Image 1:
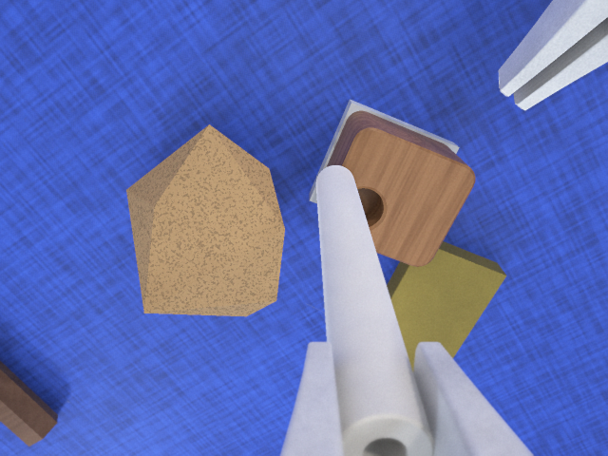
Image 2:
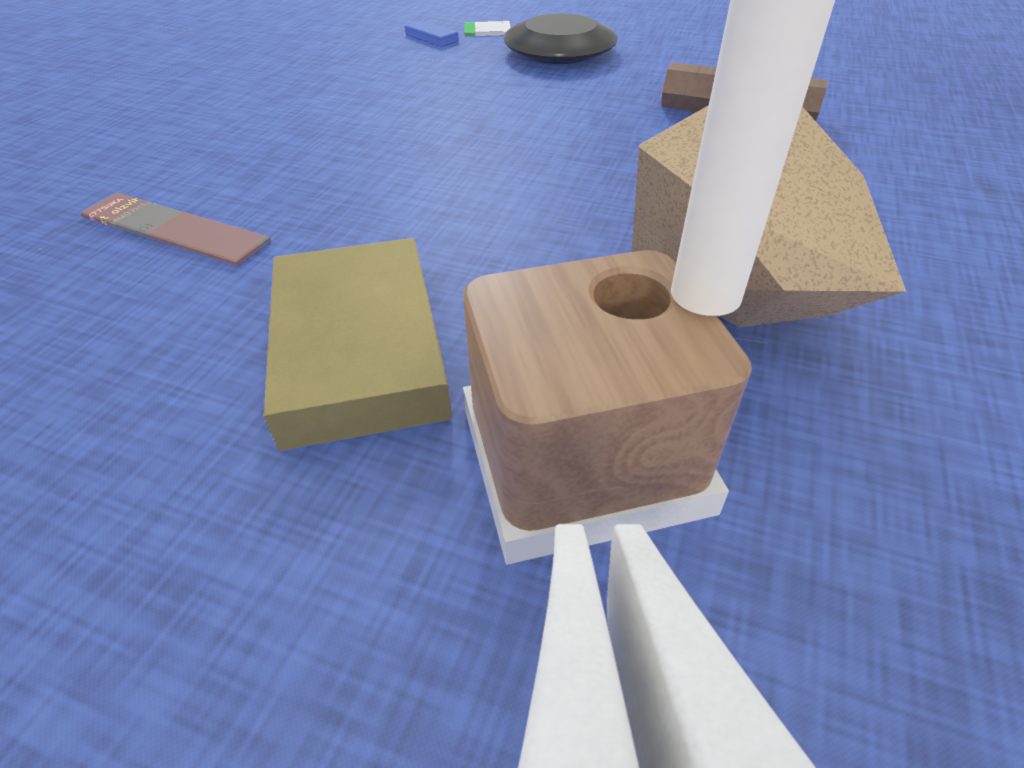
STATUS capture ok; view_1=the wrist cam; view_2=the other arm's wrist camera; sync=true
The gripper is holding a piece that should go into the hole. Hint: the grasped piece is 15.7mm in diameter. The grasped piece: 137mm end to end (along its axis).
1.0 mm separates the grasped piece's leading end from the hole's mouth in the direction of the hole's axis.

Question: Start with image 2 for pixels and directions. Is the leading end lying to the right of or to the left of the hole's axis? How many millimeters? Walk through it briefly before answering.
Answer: Leading end at (706, 293), hole at (632, 291)
Gap along the axis ≈ 1.0 mm
Pushed straight in, it lands at (705, 297)
Its miss has a component of 72.4 px to the right
Scale that way ≈ 4.46 px/mm
Offset = 72.4 / 4.46 = 16.2 mm
Answer: Right, 16.2 mm
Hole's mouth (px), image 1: (362, 209)
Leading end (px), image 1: (335, 183)
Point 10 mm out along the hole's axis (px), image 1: (365, 218)
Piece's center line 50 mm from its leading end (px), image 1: (344, 233)
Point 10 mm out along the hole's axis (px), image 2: (638, 254)
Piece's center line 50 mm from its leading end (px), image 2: (766, 56)
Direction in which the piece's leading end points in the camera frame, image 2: [0.01, 0.70, 0.71]
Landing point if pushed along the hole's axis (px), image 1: (335, 183)
